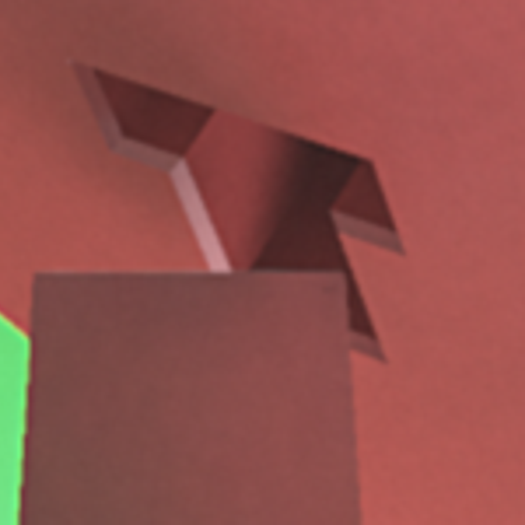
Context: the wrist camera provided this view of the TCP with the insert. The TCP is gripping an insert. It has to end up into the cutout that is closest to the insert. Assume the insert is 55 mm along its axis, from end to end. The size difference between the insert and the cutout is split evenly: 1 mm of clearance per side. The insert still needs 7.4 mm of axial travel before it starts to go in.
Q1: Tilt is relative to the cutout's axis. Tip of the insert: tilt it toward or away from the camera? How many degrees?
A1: Toward, 22.4°

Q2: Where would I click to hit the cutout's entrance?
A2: (260,224)

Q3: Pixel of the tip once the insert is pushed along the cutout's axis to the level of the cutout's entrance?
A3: (268,241)

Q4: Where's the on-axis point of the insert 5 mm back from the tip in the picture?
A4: (188,458)

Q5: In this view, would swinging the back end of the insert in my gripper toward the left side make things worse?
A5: No

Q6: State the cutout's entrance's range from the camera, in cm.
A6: 12.2 cm

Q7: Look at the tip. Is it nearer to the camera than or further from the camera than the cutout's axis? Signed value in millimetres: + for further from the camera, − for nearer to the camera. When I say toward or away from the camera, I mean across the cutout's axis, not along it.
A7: 1.1

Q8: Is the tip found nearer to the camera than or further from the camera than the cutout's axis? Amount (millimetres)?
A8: Further, 1.1 mm

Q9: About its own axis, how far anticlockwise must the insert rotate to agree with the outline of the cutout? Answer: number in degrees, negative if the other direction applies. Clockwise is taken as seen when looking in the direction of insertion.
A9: 14.8

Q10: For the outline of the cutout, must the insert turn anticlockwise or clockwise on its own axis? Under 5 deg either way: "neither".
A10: Anticlockwise

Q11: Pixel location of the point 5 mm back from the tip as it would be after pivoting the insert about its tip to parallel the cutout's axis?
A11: (131,455)

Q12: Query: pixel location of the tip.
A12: (188,365)

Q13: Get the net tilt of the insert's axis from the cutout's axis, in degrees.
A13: 33.8 deg

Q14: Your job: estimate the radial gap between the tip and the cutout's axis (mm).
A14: 1.3 mm
